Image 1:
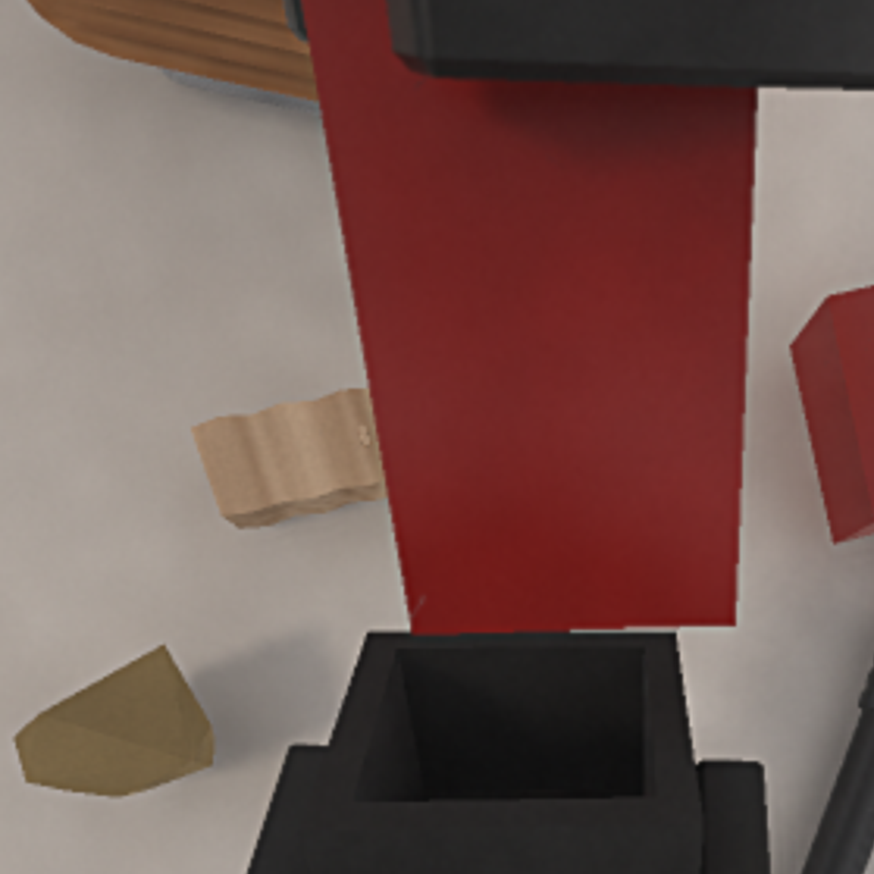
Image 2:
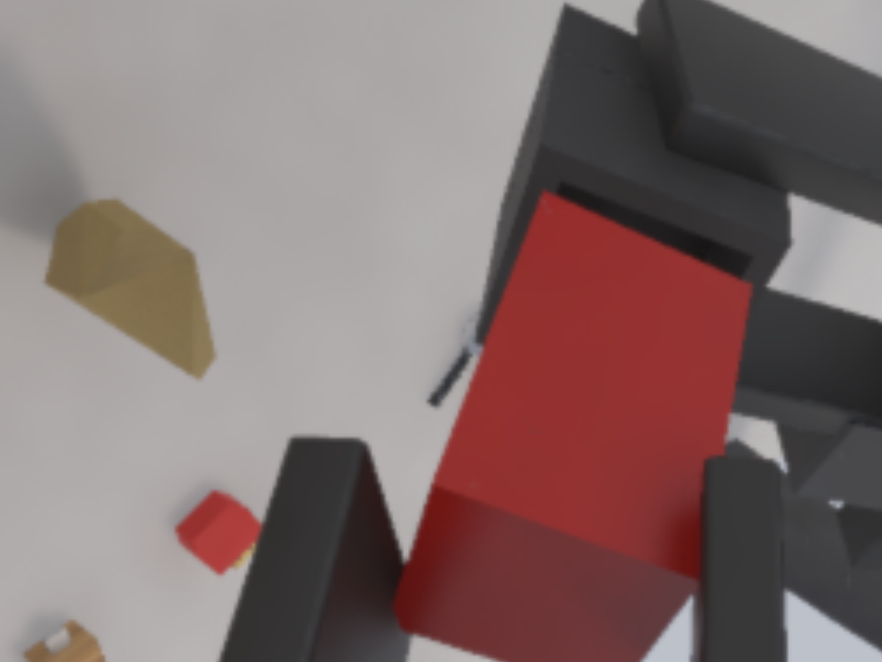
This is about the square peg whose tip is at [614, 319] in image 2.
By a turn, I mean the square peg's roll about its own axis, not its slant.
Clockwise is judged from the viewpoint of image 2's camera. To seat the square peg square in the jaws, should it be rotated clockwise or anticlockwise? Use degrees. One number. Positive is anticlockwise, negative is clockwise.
19.9

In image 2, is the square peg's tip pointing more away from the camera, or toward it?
Away
